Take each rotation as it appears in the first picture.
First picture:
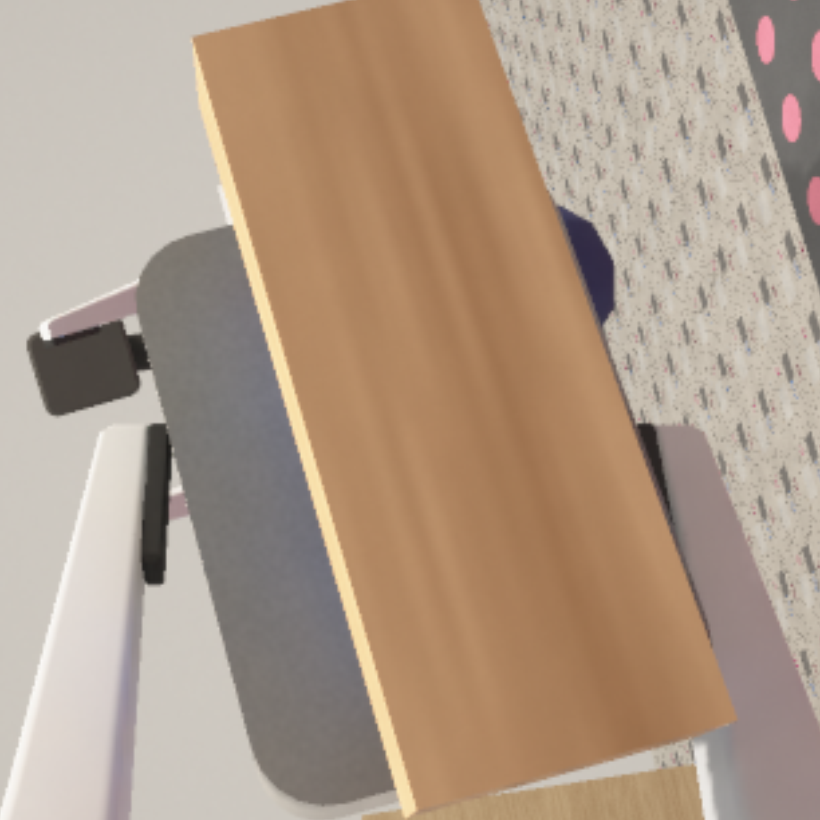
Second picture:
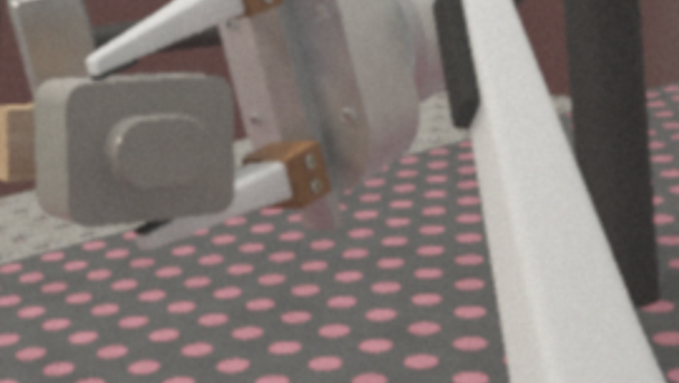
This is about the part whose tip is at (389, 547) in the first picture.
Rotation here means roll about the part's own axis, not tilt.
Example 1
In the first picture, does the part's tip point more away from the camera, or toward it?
Away
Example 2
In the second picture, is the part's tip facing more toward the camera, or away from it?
Toward
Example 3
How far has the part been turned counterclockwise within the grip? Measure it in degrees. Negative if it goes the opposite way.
15
